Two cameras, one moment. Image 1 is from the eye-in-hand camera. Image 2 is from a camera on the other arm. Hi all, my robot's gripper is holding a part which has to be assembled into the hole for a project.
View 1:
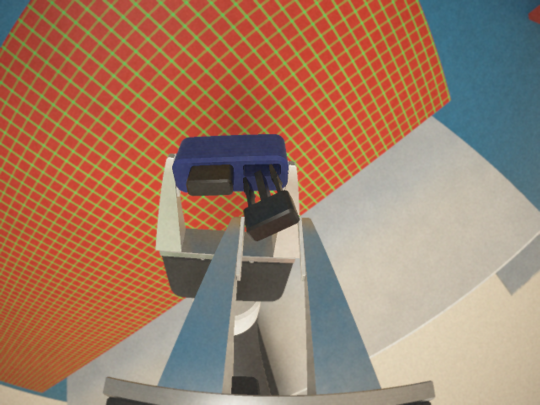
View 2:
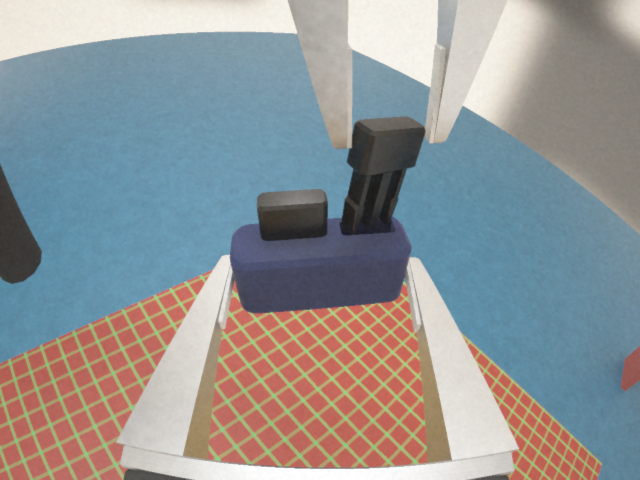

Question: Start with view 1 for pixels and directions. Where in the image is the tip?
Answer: [260, 175]

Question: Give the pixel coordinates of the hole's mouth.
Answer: [262, 170]

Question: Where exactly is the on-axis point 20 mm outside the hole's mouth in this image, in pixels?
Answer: [262, 196]

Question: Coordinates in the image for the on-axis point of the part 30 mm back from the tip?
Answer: [270, 216]

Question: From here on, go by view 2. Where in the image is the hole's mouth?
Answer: [367, 226]

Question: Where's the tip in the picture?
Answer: [365, 223]

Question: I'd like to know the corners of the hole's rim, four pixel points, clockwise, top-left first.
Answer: [338, 221], [391, 218], [396, 232], [341, 235]

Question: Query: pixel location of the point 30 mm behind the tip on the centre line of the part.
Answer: [387, 142]

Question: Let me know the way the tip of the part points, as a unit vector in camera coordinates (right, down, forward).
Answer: [-0.13, 0.74, 0.66]

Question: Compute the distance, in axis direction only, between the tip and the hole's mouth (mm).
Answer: 2.6 mm

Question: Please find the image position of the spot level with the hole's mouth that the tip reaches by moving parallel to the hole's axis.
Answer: [365, 229]

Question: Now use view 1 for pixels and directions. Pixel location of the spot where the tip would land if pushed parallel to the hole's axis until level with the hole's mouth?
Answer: [259, 172]

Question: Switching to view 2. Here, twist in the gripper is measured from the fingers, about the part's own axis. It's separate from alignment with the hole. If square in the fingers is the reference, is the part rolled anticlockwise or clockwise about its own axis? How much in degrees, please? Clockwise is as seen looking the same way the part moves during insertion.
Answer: Anticlockwise, 25.2 degrees

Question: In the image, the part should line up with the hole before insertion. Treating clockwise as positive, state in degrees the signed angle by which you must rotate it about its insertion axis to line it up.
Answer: +25.1°

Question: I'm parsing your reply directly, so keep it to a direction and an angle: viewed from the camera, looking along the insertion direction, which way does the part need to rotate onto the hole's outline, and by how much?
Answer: clockwise 25.1°

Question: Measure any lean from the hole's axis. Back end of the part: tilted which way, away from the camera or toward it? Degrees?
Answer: Away from the camera, 2.4°

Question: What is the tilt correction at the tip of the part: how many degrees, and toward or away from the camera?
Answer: 2.4° away from the camera

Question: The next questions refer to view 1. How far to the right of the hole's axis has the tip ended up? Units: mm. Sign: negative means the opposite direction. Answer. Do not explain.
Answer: -1.1

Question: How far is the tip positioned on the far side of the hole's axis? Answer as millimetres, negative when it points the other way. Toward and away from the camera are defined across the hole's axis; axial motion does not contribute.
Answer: 1.3

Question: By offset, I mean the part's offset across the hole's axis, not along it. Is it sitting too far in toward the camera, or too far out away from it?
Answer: Too far out away from it
